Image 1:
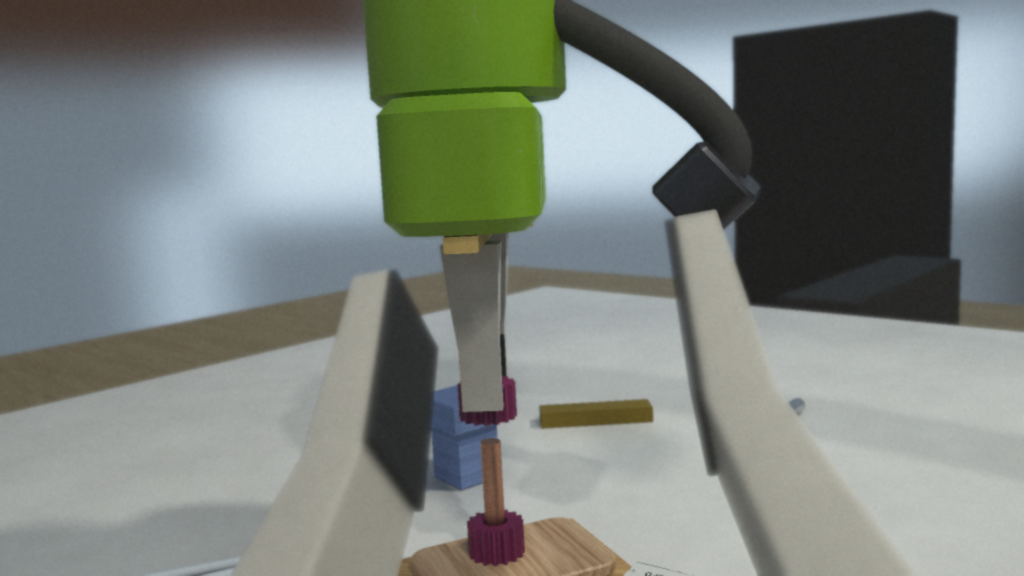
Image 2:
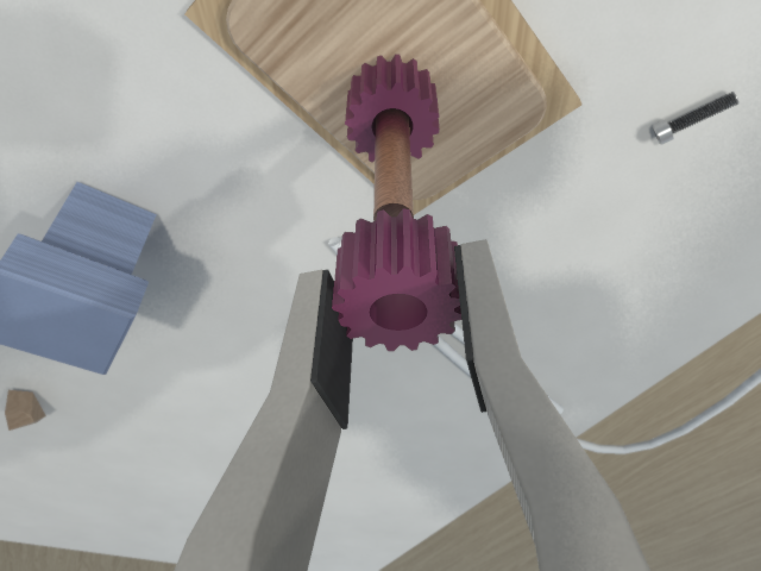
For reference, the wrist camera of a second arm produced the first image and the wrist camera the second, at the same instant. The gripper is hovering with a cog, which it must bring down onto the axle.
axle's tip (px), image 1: (490, 441)
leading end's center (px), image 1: (488, 416)
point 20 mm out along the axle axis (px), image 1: (487, 392)
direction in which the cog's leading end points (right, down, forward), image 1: [0.05, 0.99, 0.16]
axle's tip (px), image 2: (393, 218)
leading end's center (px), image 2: (397, 255)
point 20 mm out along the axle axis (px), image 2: (394, 293)
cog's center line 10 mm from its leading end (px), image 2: (398, 295)
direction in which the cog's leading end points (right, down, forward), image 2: [0.01, -0.74, 0.67]
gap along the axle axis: 10 mm
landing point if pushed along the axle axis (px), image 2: (397, 219)
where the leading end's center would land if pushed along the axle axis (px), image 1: (489, 442)

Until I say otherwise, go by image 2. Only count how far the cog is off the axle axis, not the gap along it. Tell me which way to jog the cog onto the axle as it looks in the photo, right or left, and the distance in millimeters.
Left, 1 millimeter

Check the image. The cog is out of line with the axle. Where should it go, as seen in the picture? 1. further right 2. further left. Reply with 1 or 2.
2
